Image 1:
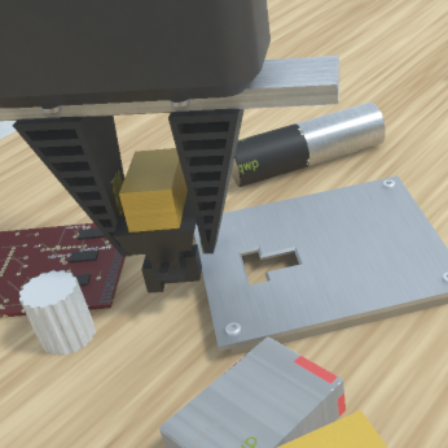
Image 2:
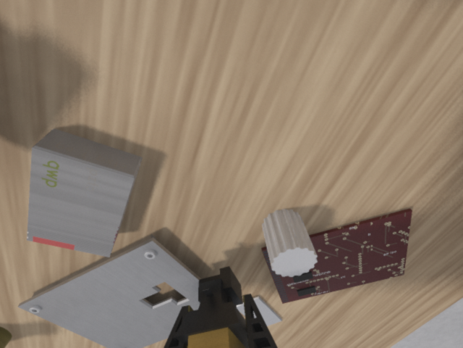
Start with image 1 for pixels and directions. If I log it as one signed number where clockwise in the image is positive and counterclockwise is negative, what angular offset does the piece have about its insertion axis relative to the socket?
12°
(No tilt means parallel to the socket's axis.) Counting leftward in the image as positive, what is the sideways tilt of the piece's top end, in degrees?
-2°
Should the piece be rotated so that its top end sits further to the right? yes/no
no
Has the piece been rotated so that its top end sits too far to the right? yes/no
yes
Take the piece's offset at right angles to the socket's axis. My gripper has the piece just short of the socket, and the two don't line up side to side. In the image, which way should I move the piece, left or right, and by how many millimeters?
Right, 31.8 mm
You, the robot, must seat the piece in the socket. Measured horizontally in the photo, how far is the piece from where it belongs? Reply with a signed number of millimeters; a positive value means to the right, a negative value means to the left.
-31.8 mm
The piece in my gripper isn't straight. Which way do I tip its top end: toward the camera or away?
Toward the camera.
